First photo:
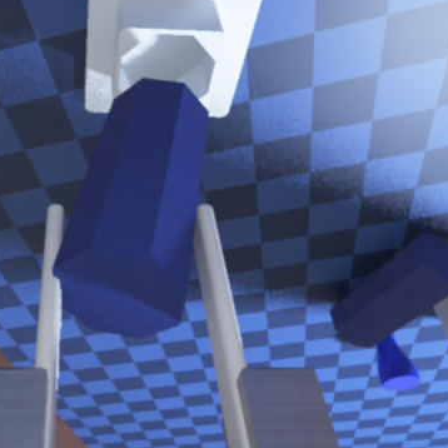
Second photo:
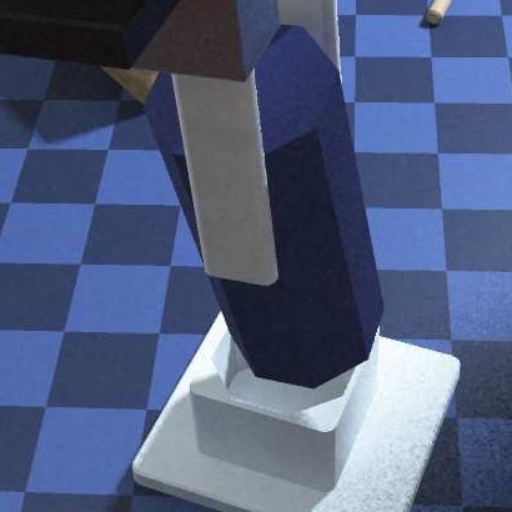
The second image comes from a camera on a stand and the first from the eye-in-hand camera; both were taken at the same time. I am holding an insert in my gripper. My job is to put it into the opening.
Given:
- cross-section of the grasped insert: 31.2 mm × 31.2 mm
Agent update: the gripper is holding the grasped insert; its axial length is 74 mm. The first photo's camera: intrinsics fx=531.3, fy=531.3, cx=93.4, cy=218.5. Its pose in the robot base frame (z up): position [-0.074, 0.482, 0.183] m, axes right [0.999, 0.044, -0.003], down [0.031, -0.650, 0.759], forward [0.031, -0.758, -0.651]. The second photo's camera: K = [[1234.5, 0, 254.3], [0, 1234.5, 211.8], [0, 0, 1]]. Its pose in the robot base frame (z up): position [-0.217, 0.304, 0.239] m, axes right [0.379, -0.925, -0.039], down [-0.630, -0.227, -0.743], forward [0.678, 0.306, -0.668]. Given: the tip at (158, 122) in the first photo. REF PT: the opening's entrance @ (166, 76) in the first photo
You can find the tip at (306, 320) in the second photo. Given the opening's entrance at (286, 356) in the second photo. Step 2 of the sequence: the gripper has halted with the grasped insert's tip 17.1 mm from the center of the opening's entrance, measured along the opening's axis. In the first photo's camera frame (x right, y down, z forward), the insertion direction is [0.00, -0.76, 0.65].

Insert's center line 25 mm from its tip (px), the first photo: (147, 169)
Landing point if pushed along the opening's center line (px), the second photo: (307, 372)
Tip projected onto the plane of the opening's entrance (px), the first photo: (155, 91)
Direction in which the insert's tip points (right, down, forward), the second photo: [0.18, 0.60, 0.78]
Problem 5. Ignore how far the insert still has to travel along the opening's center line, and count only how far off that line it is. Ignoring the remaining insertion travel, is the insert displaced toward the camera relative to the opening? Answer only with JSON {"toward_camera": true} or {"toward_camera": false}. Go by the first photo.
{"toward_camera": false}
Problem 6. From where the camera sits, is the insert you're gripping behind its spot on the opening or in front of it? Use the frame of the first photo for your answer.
Behind
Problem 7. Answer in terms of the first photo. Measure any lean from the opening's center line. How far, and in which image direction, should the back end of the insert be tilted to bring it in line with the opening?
11° to the right
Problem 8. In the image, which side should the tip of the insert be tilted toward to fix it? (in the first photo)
Left
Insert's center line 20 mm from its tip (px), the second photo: (291, 267)
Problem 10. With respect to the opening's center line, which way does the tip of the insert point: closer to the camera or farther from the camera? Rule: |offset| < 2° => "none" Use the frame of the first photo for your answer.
Farther
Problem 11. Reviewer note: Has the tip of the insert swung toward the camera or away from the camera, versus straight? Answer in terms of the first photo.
The tip has swung 7° away from the camera.
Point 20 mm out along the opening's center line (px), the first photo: (171, 112)
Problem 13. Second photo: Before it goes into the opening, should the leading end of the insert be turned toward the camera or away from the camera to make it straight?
toward
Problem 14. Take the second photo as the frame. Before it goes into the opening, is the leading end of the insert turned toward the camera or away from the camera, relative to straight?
away
